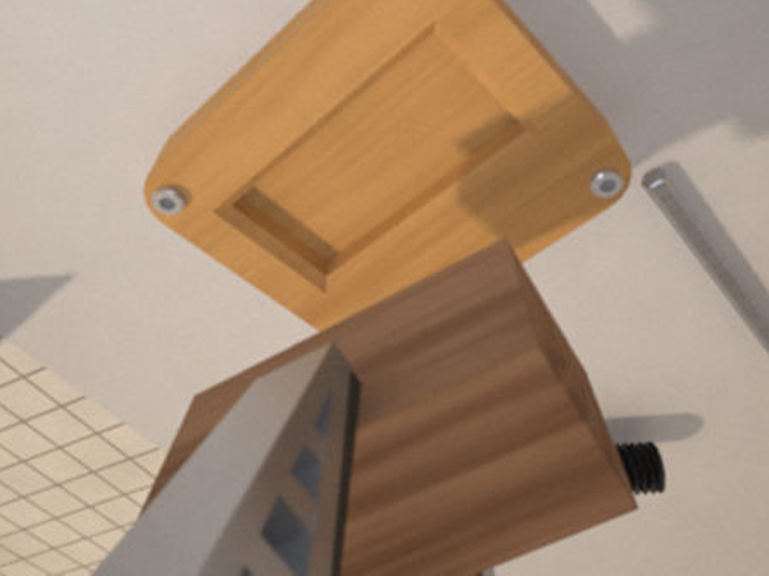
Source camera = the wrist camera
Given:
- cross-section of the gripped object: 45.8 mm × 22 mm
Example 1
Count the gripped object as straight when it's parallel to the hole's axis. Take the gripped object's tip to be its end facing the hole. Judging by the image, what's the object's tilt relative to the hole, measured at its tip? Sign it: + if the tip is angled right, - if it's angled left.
2°
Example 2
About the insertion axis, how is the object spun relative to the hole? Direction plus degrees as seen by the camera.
CW 12°
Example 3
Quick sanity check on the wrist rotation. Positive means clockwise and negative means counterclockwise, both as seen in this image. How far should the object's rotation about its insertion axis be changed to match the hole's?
-12°
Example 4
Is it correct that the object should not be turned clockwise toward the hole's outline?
Yes
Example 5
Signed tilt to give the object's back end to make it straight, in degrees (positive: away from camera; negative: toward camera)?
+14°
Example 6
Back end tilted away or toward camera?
toward
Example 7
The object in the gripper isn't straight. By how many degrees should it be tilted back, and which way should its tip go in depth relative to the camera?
14°, tip toward the camera
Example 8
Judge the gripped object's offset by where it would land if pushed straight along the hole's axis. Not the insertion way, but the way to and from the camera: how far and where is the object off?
7.9 mm too far from the camera
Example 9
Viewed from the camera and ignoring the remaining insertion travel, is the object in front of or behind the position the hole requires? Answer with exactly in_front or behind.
behind
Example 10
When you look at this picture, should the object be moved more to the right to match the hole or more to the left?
left
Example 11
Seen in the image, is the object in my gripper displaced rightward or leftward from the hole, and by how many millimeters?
Rightward, 2.4 mm
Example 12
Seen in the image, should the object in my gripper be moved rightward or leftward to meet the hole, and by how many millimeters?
Leftward, 2.4 mm
